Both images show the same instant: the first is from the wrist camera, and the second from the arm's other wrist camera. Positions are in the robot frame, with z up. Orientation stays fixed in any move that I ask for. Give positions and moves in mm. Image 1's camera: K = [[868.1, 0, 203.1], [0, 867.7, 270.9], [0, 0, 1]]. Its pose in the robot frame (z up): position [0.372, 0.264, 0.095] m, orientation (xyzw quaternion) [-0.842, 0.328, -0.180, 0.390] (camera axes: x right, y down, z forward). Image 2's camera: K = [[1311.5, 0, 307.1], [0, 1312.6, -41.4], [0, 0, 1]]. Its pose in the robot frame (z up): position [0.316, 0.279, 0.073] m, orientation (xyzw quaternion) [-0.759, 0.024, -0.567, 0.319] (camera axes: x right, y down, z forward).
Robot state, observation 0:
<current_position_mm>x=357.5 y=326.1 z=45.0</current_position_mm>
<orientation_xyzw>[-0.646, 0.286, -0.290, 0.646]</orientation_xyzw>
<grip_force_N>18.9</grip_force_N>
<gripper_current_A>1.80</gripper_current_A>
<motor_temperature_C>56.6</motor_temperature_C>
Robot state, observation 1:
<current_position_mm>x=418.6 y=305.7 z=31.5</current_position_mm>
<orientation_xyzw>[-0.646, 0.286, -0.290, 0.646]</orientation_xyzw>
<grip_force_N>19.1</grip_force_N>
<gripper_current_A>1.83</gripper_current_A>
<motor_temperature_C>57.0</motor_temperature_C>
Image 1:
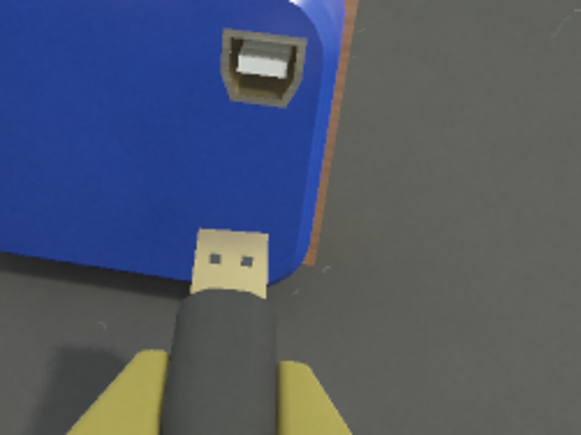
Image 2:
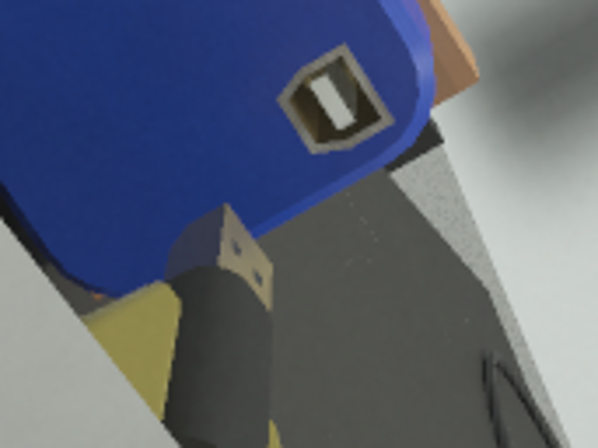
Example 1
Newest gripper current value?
1.83 A
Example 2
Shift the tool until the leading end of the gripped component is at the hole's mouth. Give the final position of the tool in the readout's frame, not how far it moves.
x=437.7 y=320.3 z=43.8
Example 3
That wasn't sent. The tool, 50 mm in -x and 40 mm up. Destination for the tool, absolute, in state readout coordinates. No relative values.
x=368.6 y=305.7 z=71.5
